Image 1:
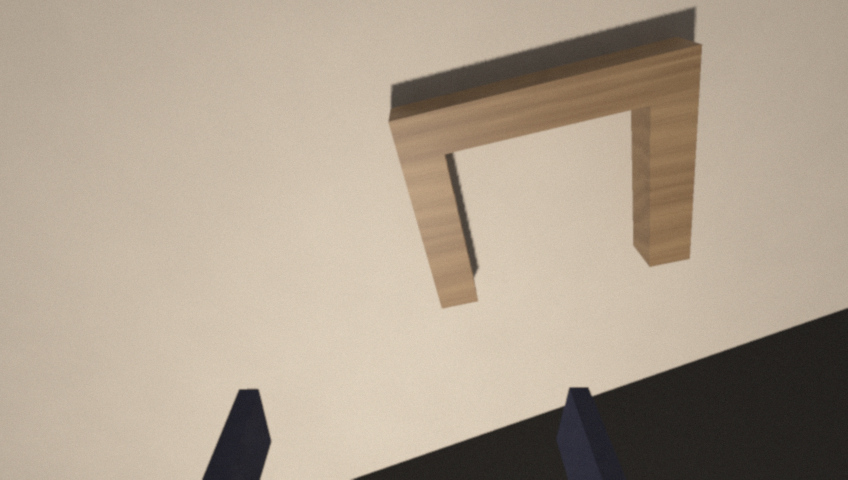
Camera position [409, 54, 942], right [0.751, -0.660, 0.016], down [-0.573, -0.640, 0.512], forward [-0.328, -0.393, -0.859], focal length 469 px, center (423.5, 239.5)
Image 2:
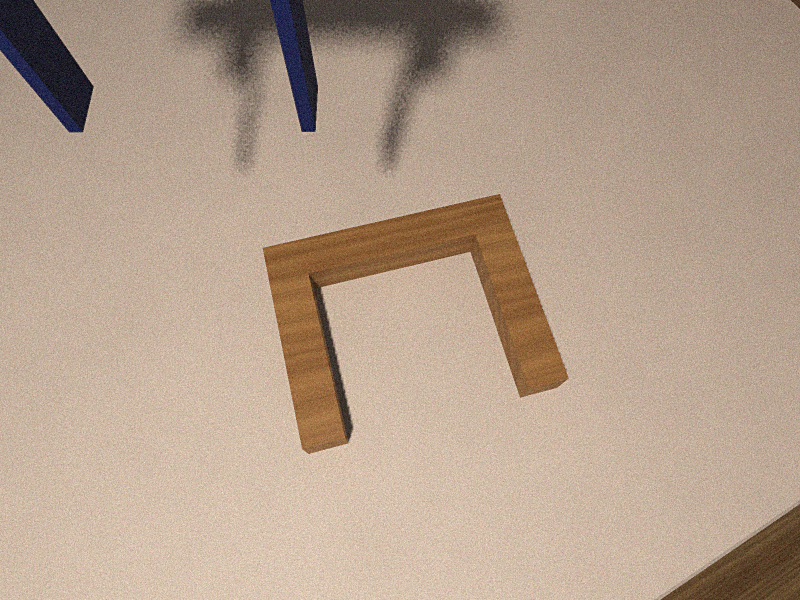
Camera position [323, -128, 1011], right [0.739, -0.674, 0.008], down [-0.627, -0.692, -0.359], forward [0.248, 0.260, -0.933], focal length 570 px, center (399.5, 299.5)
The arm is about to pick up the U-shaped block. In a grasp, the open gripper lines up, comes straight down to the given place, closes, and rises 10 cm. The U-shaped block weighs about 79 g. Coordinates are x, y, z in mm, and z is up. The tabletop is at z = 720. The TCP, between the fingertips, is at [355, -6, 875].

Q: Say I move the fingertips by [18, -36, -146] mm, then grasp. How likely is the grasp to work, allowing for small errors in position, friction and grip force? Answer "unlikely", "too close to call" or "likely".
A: unlikely

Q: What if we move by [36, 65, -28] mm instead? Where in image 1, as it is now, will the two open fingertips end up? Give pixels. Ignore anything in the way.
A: [153, 18] and [494, 22]
